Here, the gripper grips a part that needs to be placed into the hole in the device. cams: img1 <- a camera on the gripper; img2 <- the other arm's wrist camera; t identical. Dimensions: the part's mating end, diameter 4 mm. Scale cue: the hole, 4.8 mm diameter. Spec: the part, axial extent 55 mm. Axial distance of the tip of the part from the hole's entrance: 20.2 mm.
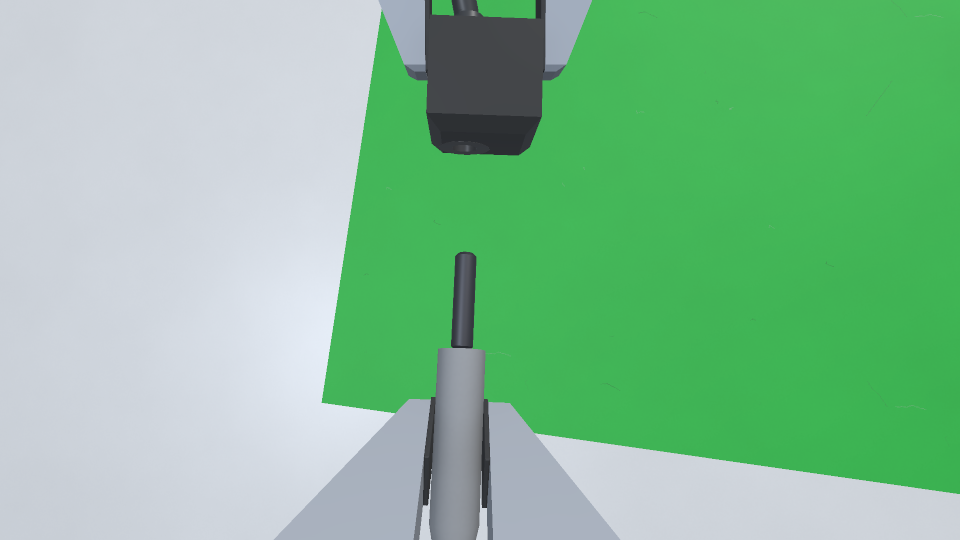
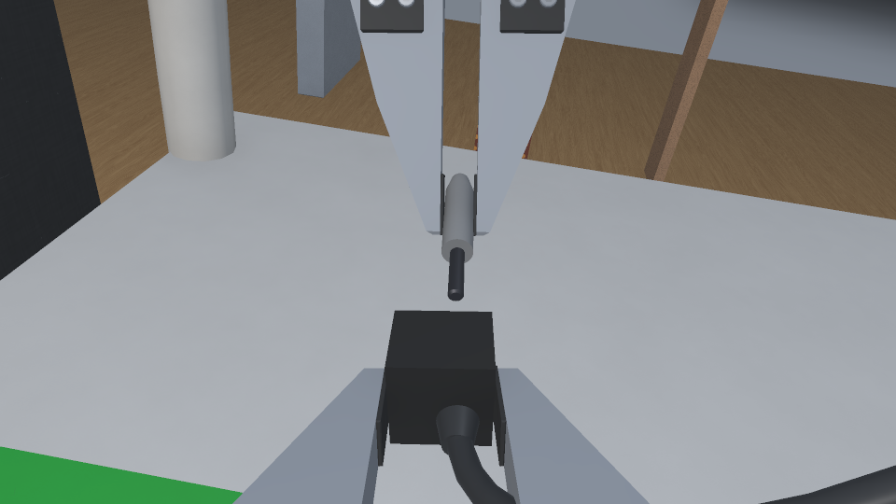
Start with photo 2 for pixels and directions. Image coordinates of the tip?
(455, 296)
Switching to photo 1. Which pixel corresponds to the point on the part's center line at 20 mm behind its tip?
(461, 361)
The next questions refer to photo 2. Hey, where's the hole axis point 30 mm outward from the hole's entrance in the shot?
(459, 277)
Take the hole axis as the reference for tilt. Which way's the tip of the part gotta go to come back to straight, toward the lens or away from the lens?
Toward
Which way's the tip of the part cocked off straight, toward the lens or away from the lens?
Away
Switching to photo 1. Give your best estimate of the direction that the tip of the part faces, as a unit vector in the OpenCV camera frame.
[0.04, -0.98, 0.20]
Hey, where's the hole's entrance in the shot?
(464, 148)
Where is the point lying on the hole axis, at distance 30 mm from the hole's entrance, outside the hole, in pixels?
(459, 305)
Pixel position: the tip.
(466, 253)
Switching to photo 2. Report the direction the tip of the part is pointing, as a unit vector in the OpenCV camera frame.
[-0.04, 0.61, -0.79]
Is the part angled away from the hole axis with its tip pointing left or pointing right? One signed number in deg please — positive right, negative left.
-1
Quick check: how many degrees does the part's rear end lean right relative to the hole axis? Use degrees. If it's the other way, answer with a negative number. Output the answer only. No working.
1
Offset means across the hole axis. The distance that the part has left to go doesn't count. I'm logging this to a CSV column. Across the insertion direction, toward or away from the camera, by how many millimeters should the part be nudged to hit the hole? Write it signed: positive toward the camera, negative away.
-0.8
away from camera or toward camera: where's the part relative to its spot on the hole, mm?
toward camera, 0.8 mm
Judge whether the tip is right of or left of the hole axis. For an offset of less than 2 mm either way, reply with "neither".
neither
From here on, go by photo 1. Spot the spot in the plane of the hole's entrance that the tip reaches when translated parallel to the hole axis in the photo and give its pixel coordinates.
(469, 147)
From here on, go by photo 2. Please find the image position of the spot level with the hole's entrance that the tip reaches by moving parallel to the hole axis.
(454, 350)
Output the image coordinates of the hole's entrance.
(458, 352)
